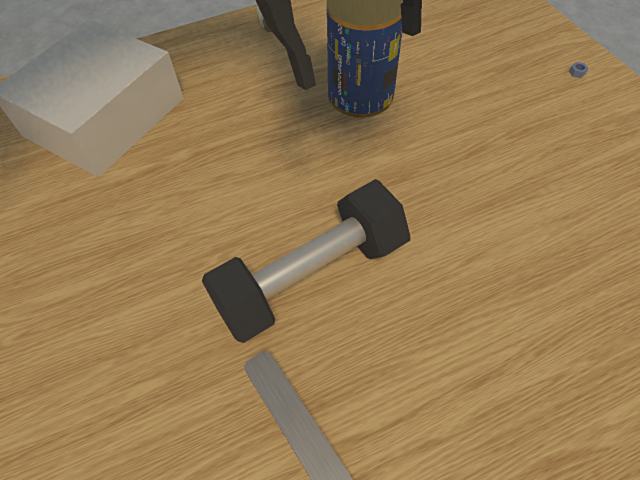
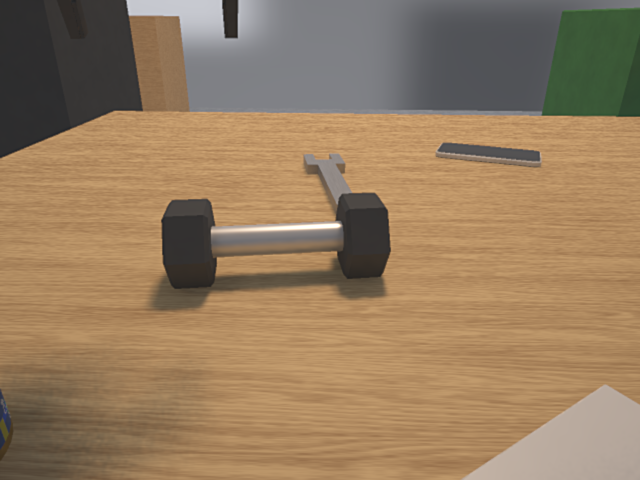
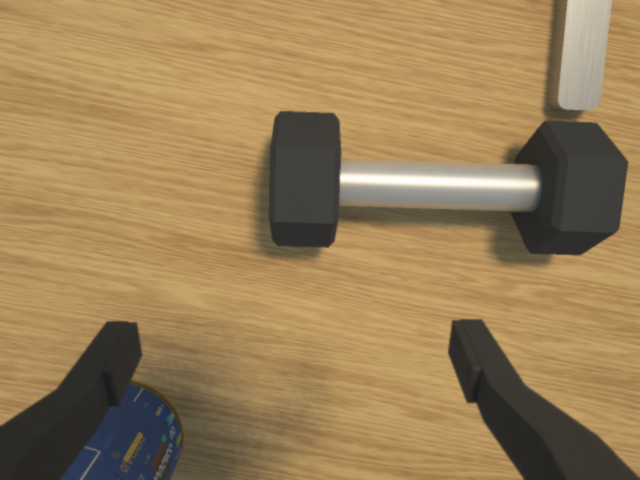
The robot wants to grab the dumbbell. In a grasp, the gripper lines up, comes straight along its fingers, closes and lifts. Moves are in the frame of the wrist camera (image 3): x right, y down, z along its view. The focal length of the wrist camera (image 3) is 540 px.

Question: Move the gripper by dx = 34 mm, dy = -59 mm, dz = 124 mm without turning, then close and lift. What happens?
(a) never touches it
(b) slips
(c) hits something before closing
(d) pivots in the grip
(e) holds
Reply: c

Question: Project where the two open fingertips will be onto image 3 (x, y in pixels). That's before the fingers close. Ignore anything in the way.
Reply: (297, 167) and (458, 167)
